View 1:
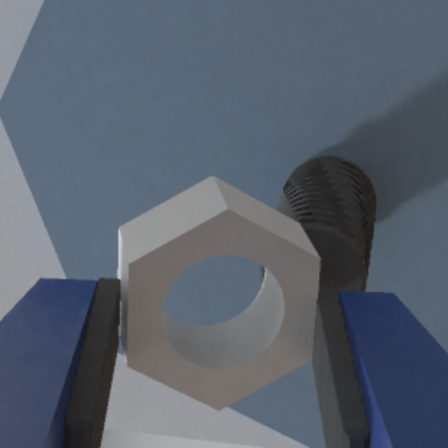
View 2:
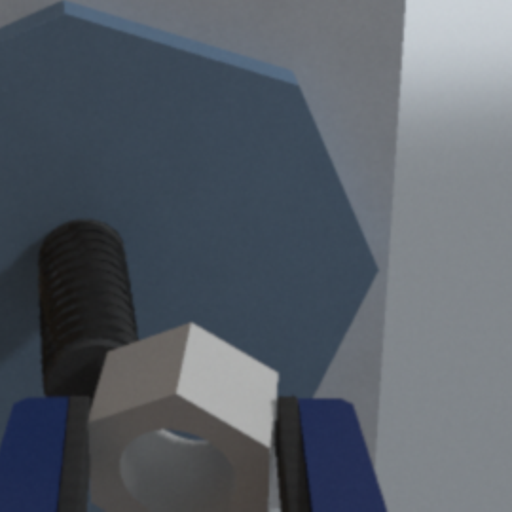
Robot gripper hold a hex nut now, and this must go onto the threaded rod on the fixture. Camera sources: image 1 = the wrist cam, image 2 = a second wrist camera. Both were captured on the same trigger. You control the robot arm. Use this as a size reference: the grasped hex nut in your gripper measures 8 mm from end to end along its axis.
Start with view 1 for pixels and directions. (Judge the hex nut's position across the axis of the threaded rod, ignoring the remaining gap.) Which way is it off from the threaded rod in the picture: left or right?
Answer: Left

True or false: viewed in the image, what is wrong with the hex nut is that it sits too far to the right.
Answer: False

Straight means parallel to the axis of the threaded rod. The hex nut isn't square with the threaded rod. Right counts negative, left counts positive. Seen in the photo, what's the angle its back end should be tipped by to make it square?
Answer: 17°

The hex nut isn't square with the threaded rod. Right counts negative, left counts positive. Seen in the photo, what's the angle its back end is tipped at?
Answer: -17°

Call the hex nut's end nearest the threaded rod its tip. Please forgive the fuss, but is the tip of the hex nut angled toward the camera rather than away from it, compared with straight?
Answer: No
